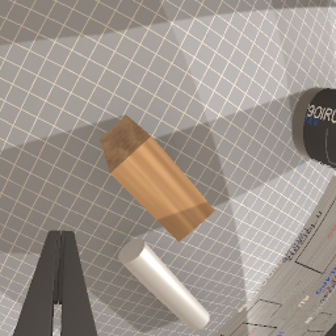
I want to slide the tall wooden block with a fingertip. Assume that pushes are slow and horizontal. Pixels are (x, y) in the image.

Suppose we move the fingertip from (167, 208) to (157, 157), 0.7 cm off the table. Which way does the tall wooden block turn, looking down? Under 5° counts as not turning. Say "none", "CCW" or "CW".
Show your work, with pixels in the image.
In the image, it goes mostly up.
The center of mass is at (150, 170). Projected to the push's height, it's at (140, 157).
The push's line passes right of the center of mass.
Pushing up, right of the center of mass, turns it counterclockwise.
Answer: CCW
